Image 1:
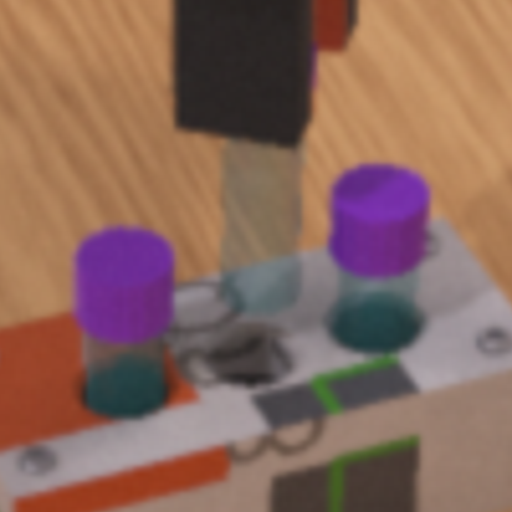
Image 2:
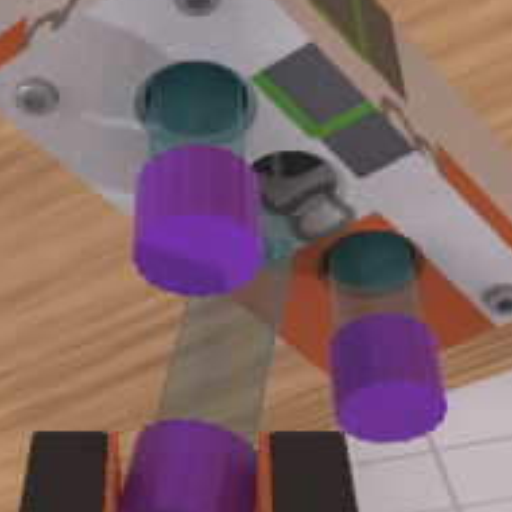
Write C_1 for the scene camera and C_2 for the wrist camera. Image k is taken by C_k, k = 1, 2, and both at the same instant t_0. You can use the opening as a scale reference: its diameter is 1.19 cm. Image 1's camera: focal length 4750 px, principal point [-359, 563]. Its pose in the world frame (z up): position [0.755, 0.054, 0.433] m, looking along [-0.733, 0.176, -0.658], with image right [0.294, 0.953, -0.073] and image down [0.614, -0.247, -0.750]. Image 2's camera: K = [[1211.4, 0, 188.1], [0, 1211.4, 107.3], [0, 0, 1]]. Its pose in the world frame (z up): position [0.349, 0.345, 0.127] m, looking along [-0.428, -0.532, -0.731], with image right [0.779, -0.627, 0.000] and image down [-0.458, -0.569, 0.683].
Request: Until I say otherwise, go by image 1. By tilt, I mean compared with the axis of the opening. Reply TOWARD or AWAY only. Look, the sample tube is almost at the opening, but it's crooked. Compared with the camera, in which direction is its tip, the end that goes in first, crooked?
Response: TOWARD
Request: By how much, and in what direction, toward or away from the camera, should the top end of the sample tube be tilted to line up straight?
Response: 13° toward the camera
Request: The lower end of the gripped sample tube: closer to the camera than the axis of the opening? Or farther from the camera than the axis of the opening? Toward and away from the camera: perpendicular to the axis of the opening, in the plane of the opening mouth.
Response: farther
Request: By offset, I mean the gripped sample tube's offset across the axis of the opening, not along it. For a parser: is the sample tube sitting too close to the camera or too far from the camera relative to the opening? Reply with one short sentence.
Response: It is too far from the camera.
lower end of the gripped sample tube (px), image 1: [259, 300]
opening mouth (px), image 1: [251, 354]
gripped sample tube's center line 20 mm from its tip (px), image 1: [263, 164]
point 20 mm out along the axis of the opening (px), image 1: [252, 237]
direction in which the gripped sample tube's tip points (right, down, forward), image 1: [0.03, 0.88, 0.48]
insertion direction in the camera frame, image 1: [0.07, 0.75, 0.66]
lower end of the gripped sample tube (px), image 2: [252, 228]
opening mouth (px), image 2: [288, 191]
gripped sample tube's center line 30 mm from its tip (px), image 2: [199, 453]
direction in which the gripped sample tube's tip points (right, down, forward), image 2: [0.21, -0.70, 0.68]
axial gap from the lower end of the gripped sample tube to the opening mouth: 5.8 mm
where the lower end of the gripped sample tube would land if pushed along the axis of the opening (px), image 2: [250, 193]
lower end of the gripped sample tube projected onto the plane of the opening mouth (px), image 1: [258, 333]
